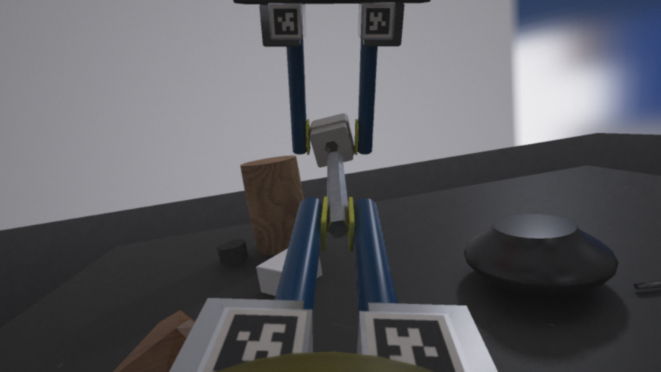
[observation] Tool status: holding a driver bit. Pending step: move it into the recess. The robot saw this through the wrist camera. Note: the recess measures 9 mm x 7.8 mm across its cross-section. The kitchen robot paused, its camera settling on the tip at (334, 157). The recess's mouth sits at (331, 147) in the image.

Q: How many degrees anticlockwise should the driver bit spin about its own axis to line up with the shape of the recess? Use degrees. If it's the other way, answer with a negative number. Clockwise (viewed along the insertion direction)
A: 4
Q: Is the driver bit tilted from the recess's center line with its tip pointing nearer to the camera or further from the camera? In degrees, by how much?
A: 2° further
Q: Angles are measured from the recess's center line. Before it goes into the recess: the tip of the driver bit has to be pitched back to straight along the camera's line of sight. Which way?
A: Toward the lens
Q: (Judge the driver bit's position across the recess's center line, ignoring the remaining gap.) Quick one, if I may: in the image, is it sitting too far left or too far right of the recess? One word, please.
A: right
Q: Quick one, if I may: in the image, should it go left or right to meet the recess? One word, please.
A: left
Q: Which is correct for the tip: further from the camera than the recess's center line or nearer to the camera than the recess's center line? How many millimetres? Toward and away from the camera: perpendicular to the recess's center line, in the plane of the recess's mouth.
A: 1 mm further
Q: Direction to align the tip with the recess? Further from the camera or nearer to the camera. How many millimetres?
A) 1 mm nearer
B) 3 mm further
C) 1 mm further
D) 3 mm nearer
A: A
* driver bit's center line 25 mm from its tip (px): (335, 173)
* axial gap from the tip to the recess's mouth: 14 mm
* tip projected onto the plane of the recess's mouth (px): (335, 150)
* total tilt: 2°
